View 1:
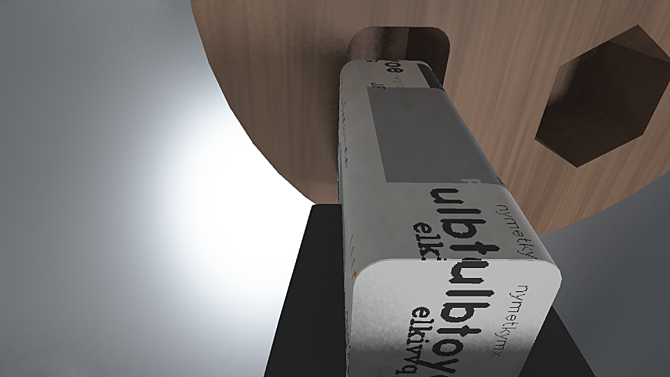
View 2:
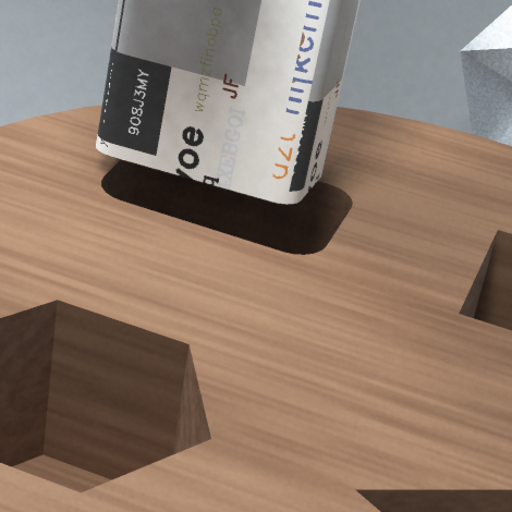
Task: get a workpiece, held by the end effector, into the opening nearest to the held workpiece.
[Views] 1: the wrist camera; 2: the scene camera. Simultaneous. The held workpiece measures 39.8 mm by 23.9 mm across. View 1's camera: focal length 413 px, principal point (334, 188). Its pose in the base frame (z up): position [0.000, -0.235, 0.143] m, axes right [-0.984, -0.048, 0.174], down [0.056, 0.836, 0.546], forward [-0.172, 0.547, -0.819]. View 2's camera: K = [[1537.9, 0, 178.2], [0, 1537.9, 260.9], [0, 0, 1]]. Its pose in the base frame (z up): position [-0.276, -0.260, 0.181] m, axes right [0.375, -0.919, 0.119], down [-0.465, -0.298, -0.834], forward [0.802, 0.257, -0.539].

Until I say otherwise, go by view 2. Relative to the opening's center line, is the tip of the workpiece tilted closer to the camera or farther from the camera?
closer
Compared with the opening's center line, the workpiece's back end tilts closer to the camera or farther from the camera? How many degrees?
farther, 9°
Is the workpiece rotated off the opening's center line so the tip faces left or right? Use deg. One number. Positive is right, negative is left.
-2
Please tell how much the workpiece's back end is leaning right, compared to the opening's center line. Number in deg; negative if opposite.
2
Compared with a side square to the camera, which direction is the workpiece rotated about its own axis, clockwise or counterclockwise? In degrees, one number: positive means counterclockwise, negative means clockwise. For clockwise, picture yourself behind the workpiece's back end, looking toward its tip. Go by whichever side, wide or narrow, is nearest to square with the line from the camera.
-14
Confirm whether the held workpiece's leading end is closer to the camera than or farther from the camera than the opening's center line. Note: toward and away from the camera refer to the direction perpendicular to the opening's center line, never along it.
farther
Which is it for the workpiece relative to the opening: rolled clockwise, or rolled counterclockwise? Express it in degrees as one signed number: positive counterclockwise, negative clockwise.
2
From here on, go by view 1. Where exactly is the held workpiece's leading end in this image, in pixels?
(381, 131)
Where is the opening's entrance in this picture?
(392, 108)
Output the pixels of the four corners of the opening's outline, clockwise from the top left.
(348, 25), (454, 27), (425, 172), (339, 176)
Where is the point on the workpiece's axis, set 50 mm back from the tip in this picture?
(409, 254)
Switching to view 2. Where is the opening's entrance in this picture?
(227, 192)
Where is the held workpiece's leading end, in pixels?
(209, 161)
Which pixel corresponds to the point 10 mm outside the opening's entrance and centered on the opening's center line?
(235, 145)
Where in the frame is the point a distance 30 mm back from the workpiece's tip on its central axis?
(239, 6)
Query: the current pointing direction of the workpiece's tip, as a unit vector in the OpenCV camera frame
[-0.17, 0.90, 0.40]
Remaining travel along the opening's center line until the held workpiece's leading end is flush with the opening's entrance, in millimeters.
3.3 mm
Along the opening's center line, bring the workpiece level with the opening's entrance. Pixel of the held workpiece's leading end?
(207, 176)
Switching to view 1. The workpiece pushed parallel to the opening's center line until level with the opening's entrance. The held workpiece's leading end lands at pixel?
(378, 126)
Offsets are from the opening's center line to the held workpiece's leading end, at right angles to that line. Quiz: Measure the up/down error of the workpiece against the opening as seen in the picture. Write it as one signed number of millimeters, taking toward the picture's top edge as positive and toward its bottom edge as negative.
-5.3 mm
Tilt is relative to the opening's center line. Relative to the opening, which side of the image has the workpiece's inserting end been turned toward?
Right
